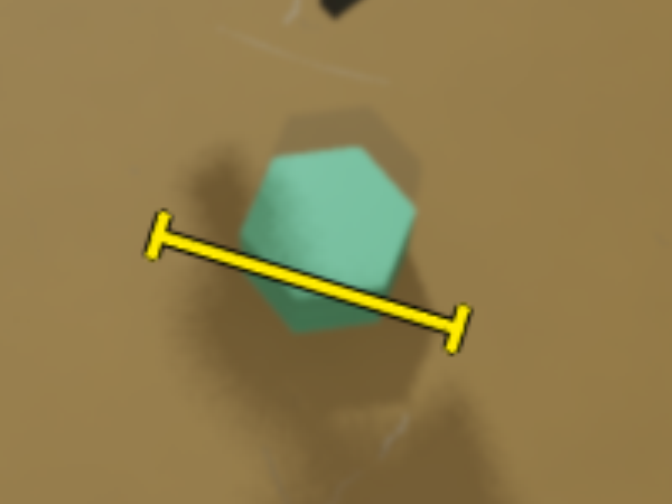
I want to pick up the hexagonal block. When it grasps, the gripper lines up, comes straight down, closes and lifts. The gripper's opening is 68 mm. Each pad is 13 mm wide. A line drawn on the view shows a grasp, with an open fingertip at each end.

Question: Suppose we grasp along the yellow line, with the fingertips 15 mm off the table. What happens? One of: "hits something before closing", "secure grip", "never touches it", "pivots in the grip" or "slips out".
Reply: secure grip
